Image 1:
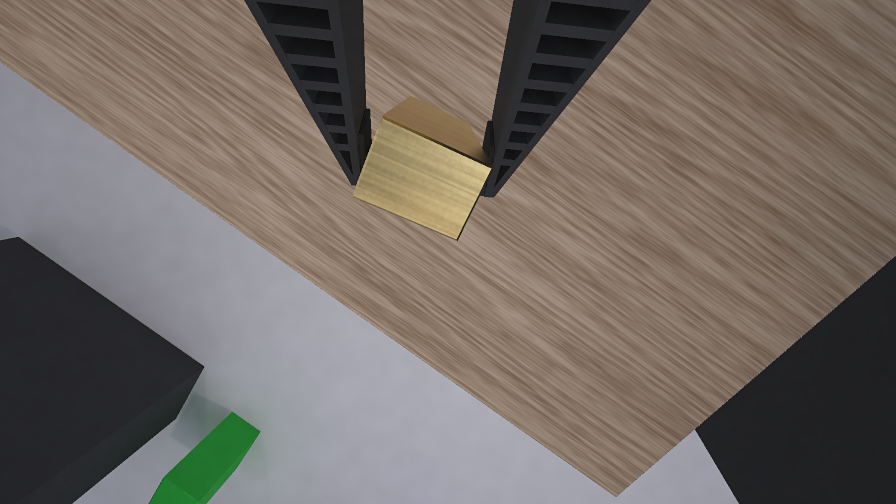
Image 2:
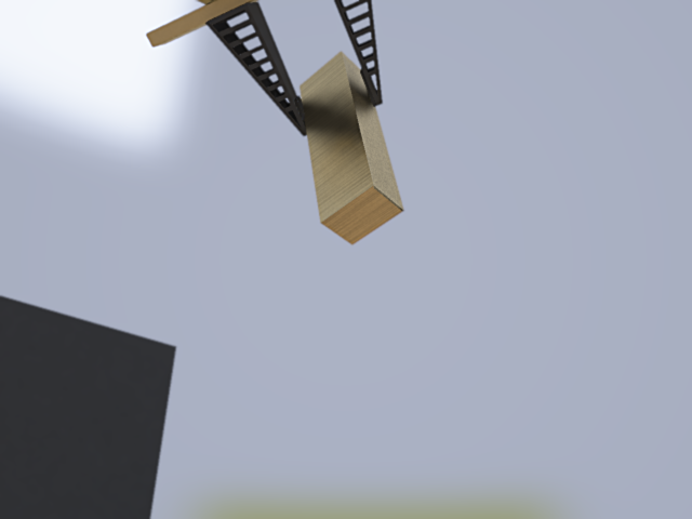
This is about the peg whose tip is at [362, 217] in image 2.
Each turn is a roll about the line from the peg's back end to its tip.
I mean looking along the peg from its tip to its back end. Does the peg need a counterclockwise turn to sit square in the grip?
No
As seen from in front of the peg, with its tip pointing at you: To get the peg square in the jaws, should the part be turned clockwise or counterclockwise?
Clockwise
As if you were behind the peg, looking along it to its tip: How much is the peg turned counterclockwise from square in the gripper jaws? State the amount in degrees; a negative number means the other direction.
-19
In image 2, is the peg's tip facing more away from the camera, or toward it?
Toward
